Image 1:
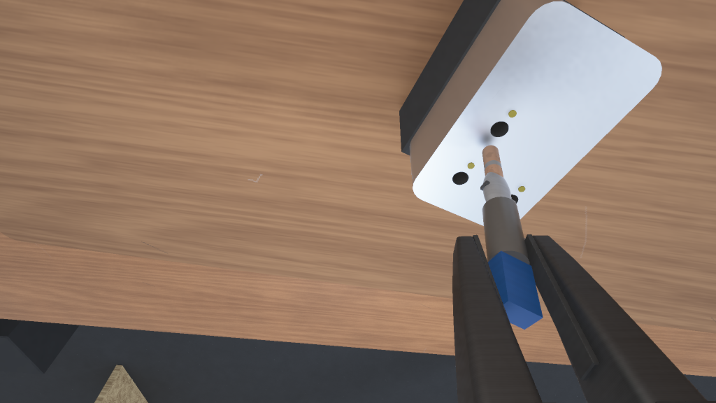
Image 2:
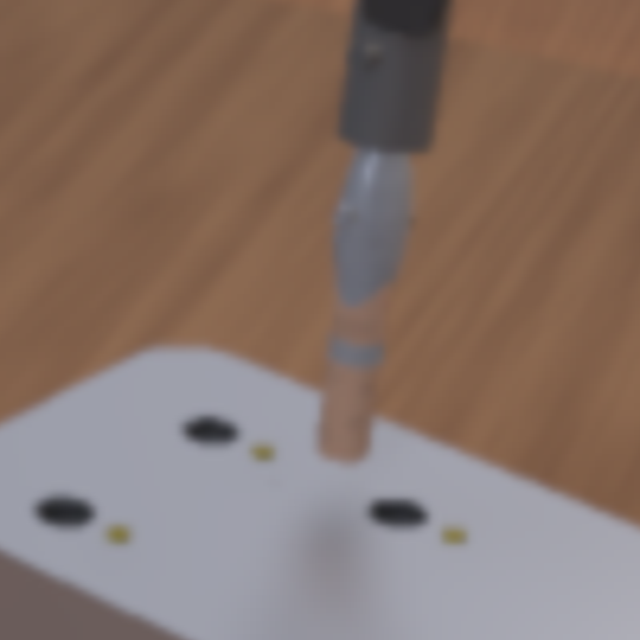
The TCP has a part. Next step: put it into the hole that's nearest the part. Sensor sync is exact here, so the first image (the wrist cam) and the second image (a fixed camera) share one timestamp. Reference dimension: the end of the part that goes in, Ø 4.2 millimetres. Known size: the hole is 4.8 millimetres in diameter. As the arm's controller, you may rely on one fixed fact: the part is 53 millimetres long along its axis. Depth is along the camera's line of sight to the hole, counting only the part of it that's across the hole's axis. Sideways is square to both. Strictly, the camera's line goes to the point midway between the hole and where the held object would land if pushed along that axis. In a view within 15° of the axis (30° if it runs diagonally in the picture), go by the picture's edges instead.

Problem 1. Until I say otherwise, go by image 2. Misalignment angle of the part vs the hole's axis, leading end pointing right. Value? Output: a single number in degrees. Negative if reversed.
-1
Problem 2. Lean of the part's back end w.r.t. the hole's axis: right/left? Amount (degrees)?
right, 1°
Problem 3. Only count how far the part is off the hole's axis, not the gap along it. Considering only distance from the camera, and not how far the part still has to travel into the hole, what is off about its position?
It is too far from the camera
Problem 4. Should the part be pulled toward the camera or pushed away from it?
pulled
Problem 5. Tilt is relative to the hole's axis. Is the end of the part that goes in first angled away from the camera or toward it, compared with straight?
toward
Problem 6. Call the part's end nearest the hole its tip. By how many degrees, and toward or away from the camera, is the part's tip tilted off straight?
7 degrees, toward the camera.
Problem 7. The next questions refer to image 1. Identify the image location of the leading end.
(490, 151)
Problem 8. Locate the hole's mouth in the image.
(499, 129)
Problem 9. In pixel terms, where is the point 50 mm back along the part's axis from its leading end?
(514, 301)
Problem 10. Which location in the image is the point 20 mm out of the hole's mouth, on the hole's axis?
(519, 170)
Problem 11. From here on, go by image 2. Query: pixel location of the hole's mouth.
(397, 513)
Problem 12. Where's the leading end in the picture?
(341, 453)
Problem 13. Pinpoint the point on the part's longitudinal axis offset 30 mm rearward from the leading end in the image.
(393, 80)
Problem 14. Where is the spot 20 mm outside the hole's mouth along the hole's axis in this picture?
(425, 280)
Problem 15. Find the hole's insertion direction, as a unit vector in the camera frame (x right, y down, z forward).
[-0.09, 0.88, 0.46]
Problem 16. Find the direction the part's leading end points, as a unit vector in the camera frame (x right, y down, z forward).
[-0.12, 0.93, 0.35]
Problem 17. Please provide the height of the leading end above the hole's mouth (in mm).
3.2 mm
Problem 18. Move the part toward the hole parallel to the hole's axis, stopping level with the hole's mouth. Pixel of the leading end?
(337, 489)
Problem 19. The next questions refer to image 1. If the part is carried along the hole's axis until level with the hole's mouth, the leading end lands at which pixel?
(487, 145)
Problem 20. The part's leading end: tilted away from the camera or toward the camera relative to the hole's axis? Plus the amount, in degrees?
away, 4°
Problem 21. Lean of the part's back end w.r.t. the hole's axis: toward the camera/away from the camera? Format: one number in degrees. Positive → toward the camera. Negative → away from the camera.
4
